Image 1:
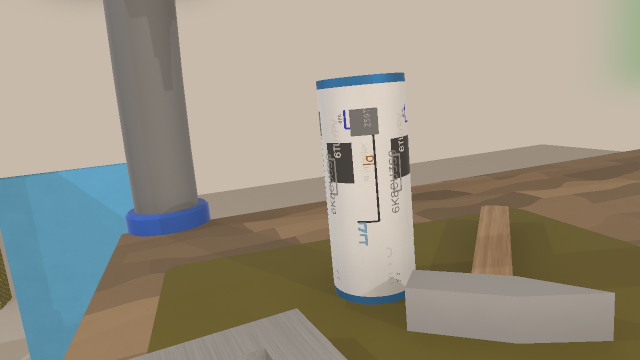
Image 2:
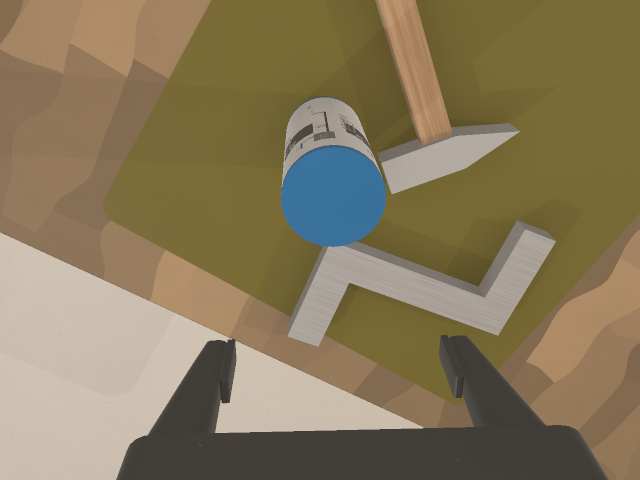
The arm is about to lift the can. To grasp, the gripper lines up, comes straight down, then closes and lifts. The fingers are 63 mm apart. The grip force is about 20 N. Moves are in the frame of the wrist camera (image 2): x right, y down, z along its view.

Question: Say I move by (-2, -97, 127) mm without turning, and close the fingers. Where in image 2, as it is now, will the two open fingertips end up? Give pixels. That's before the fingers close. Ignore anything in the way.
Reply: (266, 117) and (388, 116)

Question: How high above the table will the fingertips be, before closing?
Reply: 108 mm

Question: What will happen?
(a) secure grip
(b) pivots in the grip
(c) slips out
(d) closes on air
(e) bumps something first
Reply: d

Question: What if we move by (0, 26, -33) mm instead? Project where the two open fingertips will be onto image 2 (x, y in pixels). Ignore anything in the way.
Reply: (217, 474) and (464, 468)

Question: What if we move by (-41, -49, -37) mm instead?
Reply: (51, 178) and (305, 175)

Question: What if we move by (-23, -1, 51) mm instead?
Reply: (196, 324) and (356, 321)

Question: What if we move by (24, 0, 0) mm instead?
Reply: (312, 349) and (514, 345)

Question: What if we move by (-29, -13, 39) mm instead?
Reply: (173, 294) and (341, 291)

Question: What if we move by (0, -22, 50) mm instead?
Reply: (253, 269) and (414, 267)

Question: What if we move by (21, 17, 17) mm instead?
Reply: (306, 389) and (491, 385)
